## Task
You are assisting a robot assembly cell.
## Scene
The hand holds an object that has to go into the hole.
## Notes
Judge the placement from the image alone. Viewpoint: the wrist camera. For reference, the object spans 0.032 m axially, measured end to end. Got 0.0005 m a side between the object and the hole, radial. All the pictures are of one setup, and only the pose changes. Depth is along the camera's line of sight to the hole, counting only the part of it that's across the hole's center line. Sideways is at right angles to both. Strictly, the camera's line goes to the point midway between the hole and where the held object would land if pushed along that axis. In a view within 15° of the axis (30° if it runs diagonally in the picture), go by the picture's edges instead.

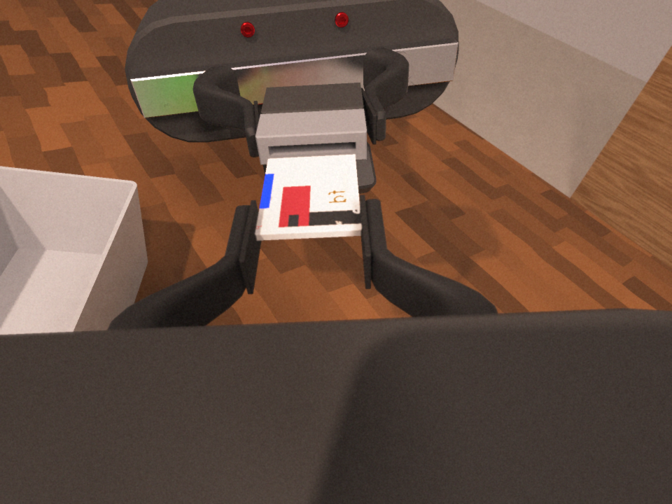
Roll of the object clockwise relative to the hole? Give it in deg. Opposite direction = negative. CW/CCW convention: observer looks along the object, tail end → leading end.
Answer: 0

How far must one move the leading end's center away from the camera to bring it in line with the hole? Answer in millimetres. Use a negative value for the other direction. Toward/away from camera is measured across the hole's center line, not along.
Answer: 0.0

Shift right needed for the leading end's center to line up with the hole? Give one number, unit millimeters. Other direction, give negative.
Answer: 0.0

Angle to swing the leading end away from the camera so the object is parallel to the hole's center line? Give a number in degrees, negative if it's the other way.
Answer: 0

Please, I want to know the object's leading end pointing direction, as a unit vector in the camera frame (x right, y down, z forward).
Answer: [-0.02, -0.68, 0.73]

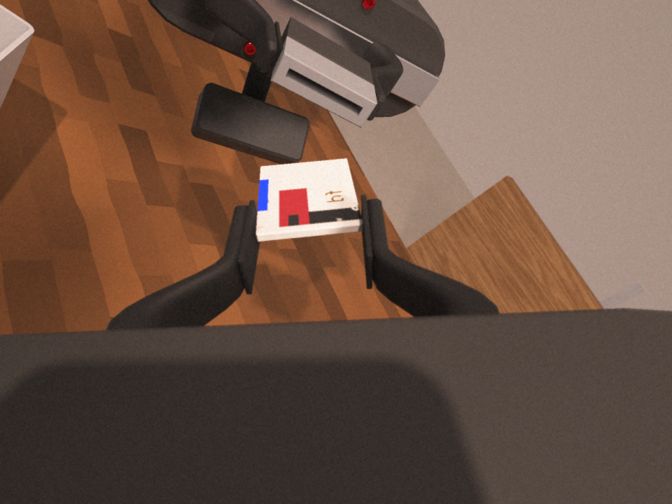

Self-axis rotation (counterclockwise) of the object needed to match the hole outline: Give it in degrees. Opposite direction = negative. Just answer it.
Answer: -32

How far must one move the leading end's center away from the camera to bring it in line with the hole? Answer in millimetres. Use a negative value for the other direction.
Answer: -11.4

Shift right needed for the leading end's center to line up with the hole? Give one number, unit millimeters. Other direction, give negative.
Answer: 5.2

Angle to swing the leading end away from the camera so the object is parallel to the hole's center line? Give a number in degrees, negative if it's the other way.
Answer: -5

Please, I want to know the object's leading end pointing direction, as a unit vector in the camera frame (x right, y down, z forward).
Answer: [-0.10, -0.62, 0.78]

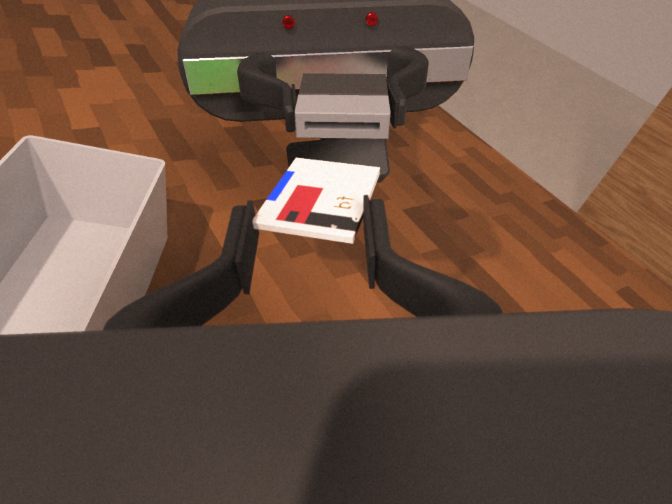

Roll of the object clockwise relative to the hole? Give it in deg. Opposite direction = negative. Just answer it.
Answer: -1

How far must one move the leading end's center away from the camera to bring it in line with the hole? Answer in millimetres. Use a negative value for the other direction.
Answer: 3.6

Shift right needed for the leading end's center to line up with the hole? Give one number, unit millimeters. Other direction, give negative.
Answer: 0.9

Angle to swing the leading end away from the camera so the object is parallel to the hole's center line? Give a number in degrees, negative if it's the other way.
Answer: -2

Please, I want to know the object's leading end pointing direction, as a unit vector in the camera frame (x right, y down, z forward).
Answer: [0.26, -0.62, 0.75]

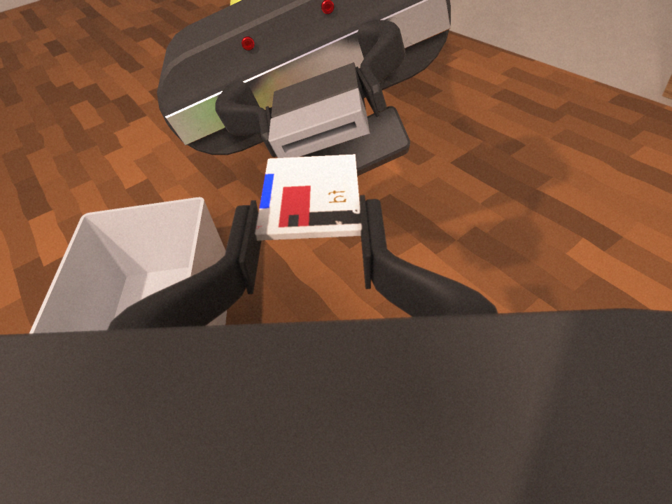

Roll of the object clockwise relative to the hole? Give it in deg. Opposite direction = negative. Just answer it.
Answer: 17

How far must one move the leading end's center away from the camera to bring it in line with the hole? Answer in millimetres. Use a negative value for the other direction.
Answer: 6.6

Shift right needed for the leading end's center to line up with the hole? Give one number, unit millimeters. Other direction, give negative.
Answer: 2.3

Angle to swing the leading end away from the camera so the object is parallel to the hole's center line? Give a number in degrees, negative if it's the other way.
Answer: -3

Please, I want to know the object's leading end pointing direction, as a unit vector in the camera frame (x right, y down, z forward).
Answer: [-0.02, -0.68, 0.73]

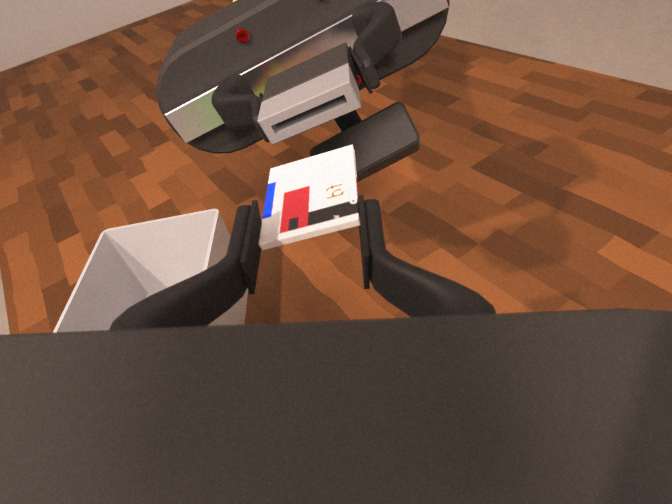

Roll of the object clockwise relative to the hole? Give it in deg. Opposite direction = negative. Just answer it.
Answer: 6

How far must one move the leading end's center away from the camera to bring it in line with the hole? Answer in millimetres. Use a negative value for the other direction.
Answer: -2.2

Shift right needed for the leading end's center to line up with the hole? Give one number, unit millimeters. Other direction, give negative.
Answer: -1.6

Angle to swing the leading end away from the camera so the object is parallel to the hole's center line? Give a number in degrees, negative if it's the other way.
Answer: 0

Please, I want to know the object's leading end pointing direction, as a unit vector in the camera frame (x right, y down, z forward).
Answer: [-0.02, -0.68, 0.73]

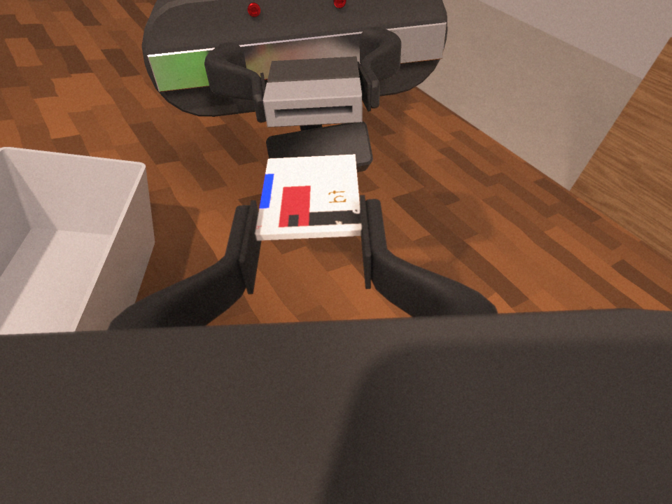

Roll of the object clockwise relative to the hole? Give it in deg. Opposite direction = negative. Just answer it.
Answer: 0

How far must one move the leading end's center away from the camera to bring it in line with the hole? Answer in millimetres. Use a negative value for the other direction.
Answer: -0.4

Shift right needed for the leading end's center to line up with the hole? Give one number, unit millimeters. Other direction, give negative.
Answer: -0.1

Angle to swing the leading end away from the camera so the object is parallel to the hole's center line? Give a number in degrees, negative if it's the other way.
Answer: 0

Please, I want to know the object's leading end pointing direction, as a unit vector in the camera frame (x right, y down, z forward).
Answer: [-0.02, -0.68, 0.73]

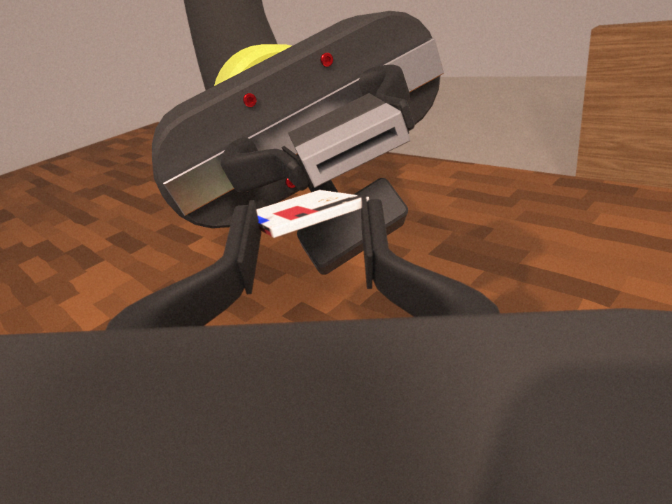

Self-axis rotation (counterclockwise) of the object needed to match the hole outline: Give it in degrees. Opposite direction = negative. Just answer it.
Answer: 13

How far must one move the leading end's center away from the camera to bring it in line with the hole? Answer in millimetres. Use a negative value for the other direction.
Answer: -1.8

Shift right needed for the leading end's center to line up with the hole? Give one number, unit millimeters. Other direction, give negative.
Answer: 26.4

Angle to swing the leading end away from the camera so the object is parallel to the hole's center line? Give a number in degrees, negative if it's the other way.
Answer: -9

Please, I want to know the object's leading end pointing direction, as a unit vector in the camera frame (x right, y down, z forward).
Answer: [-0.39, -0.17, 0.90]

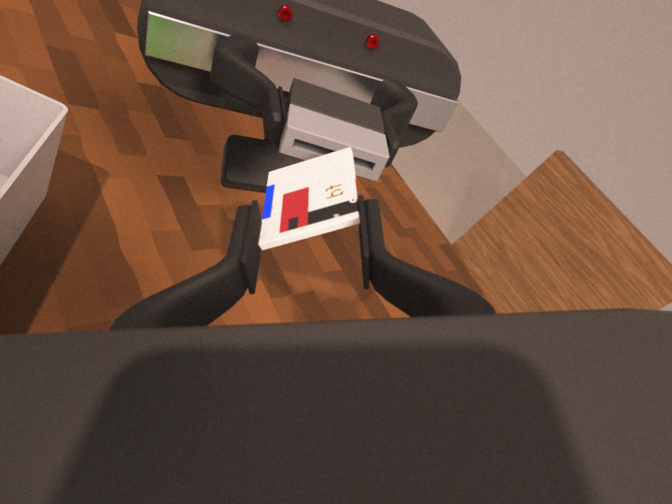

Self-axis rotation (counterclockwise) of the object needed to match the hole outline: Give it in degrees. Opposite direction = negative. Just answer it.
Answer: -38

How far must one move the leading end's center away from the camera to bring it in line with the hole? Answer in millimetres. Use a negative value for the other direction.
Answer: 2.0

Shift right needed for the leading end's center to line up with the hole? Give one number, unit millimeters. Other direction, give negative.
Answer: 6.8

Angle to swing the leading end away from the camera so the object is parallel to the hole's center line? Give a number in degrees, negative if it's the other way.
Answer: -2

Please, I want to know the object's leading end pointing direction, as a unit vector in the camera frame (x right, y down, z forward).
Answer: [-0.03, -0.65, 0.76]
